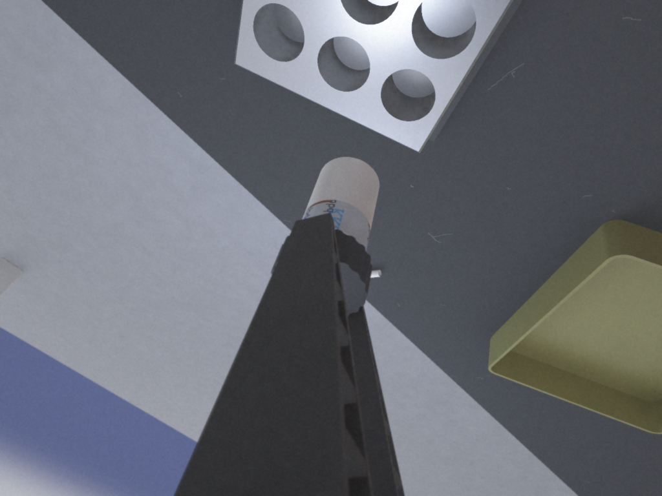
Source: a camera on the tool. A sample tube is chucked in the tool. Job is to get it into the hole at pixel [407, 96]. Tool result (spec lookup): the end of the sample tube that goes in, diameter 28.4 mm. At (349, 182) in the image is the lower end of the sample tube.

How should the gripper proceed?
Tilt the sample tube's rear end 6° to the left and 5° away from the viewer, pivoting on its tip. Move the sample tube 9.2 mm to the right and 11.9 mm toward the viewer. Then push it straight in.
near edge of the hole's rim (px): (419, 71)
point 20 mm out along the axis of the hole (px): (400, 114)
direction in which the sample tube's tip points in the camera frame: [0.20, -0.69, 0.70]
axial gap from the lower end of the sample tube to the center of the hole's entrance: 71.1 mm
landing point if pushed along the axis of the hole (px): (384, 107)
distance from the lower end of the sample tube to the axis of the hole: 15.0 mm
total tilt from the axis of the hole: 7°
